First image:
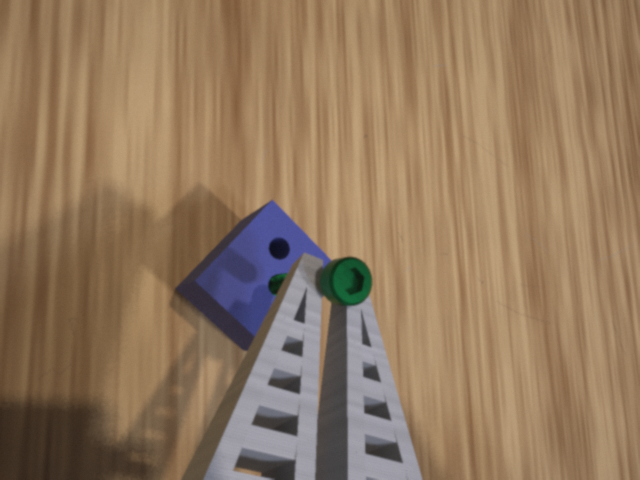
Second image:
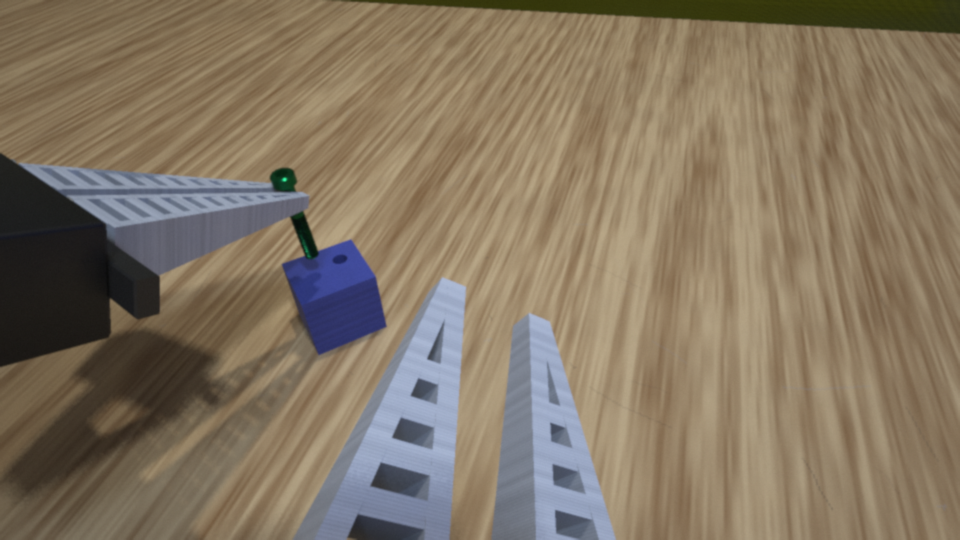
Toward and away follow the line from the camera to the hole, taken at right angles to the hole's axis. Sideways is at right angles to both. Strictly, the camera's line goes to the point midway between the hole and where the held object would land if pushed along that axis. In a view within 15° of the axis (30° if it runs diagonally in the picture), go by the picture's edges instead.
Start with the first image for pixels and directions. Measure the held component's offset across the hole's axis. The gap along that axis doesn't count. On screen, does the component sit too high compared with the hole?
No
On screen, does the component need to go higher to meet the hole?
Yes
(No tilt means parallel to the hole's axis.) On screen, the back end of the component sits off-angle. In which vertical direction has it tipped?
Down
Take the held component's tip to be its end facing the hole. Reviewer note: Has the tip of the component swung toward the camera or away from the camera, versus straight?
The tip has swung 2° away from the camera.
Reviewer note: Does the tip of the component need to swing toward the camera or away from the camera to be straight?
The tip needs to swing 2° toward the camera.
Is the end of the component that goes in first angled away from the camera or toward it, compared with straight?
away
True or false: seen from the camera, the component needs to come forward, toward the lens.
False
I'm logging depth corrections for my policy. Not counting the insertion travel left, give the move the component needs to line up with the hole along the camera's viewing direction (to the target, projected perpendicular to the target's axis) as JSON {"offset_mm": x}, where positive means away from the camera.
{"offset_mm": 8}
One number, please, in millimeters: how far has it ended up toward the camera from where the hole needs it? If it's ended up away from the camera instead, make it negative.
+8 mm
